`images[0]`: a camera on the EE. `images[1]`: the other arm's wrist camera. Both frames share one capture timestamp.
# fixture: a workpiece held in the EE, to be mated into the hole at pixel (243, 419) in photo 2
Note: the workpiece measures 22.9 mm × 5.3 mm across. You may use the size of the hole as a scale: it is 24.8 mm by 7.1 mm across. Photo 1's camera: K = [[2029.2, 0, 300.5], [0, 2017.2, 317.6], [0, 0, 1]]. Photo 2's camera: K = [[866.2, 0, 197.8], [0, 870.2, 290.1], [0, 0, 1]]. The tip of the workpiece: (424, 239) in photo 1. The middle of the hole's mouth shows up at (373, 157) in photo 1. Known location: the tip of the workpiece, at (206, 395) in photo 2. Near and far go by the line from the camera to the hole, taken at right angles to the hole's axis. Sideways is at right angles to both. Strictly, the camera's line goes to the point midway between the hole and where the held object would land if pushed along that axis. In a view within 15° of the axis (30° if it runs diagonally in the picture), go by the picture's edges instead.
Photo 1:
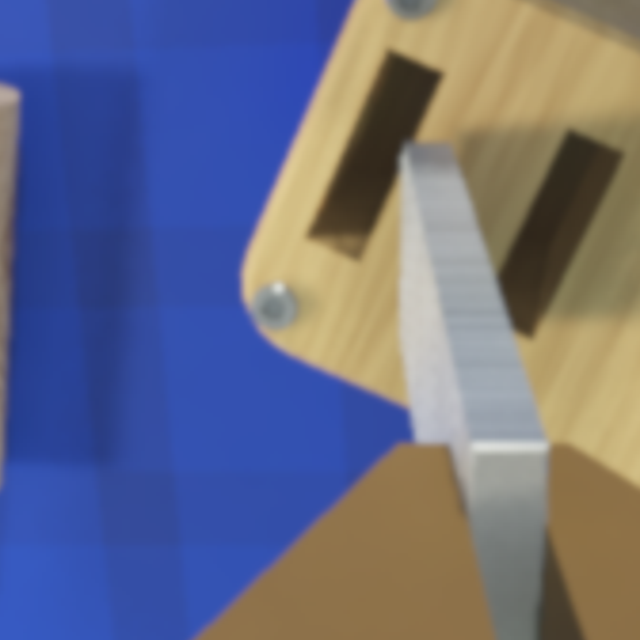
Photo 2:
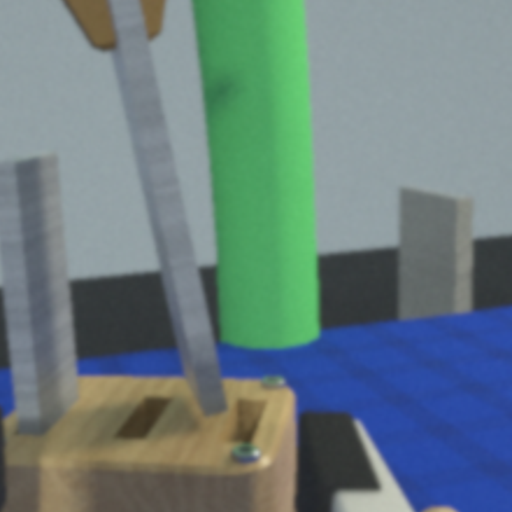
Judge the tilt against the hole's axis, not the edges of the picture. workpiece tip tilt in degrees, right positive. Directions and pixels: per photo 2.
9
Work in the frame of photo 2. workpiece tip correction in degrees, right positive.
-9
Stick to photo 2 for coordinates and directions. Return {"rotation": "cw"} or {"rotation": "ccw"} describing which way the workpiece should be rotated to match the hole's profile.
{"rotation": "cw"}
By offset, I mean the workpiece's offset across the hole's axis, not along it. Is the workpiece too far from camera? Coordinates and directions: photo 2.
Yes
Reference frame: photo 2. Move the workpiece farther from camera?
No
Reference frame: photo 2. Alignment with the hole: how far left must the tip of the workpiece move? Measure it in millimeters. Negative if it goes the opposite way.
-7.9
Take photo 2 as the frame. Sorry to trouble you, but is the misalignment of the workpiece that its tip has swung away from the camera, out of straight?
Yes
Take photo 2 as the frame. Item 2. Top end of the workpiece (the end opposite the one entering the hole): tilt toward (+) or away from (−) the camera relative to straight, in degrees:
3°
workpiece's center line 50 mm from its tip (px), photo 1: (456, 384)
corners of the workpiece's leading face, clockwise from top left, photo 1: (402, 141), (449, 141), (445, 334), (399, 334)
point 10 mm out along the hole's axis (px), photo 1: (361, 178)
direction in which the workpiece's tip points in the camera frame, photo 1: [0.00, -0.30, 0.95]
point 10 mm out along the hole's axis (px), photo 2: (241, 375)
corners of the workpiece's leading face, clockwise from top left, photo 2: (186, 381), (207, 375), (228, 411), (204, 418)
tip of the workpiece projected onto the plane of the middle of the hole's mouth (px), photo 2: (207, 409)
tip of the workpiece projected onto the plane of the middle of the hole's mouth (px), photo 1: (427, 231)
